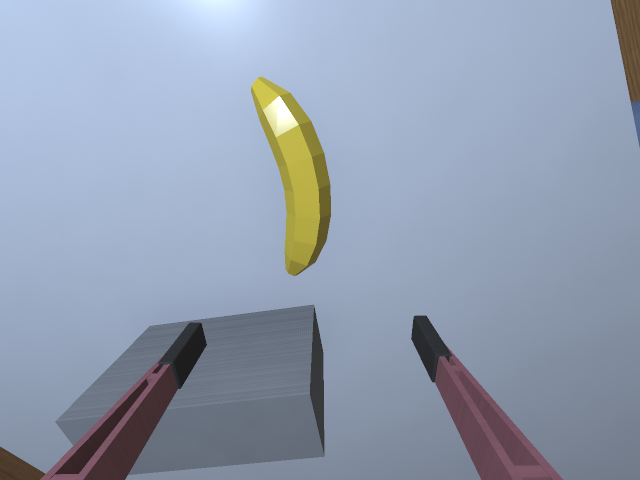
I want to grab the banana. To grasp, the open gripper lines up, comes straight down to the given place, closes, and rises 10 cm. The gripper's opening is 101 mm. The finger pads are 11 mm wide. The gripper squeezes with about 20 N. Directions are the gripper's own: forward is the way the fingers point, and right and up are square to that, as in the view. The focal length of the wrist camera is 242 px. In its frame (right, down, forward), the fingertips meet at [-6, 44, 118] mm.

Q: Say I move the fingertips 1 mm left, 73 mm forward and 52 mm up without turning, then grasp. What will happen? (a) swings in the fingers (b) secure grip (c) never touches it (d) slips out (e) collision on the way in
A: b
